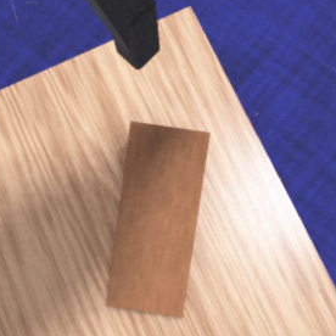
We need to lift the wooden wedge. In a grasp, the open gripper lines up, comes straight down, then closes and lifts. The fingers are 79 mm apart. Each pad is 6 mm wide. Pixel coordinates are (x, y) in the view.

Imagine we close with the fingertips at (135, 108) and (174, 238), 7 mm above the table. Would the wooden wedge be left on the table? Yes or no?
Yes
